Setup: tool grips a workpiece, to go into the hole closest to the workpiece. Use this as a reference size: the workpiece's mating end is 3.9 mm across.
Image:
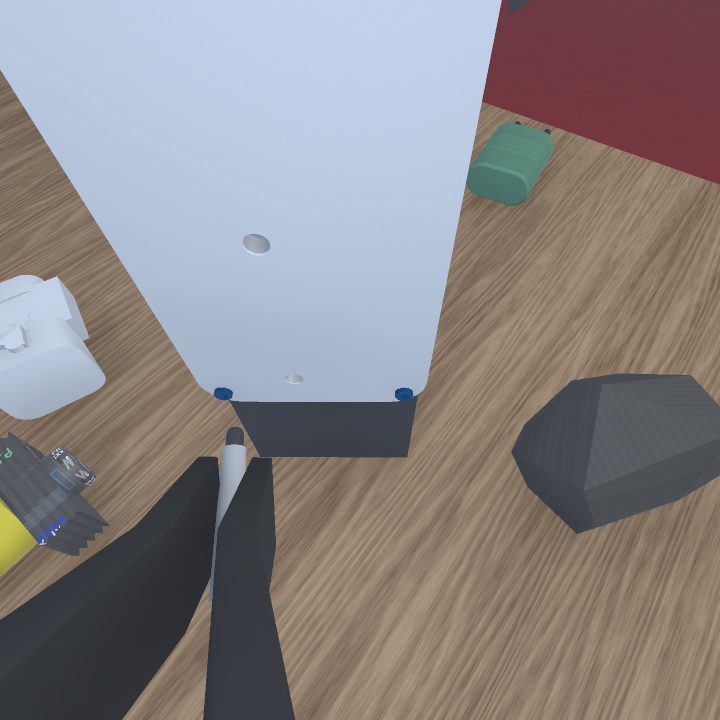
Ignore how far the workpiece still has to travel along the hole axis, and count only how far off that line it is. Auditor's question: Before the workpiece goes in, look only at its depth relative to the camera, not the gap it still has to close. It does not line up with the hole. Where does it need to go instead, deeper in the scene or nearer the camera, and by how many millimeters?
Deeper in the scene, 1.9 mm
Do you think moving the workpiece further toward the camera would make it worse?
Yes
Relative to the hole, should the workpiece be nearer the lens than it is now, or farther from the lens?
Farther
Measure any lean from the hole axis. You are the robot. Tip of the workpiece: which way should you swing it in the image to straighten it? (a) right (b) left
a
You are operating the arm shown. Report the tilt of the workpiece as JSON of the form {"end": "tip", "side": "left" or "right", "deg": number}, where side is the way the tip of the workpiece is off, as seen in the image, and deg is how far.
{"end": "tip", "side": "left", "deg": 6}
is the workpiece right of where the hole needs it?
no
